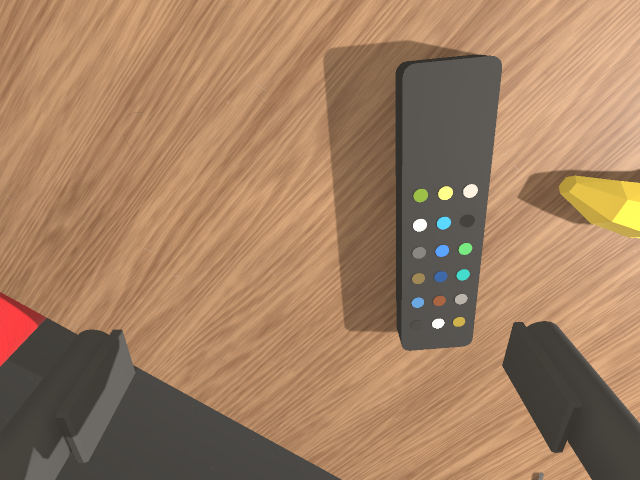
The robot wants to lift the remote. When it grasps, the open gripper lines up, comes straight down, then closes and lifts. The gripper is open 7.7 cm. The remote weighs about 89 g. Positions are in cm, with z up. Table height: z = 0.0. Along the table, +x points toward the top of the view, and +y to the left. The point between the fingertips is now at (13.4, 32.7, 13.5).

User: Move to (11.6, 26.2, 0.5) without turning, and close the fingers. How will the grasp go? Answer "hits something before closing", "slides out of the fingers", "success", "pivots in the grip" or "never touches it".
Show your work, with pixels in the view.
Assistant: Open fingertips: (366, 200) and (513, 198)
Their height above the table: 0.5 cm
Way in: clear.
The fingers overlap it by 1.2 cm from their tips.
Width at the pads: 4.2 cm
Once gripped, the pads press on it head-on.
Weight: about 89 g
Center of mass: (438, 223), 1.2 cm horizontally from the middle of where it's gripped
The pads can hold that.
Answer: success

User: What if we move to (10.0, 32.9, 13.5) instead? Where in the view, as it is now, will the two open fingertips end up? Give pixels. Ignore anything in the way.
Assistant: (151, 458) and (467, 451)

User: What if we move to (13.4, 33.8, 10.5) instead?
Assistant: (134, 271) and (416, 266)

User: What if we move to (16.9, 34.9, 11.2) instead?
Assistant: (36, 153) and (391, 148)

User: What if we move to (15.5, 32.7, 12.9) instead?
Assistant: (119, 246) and (515, 239)
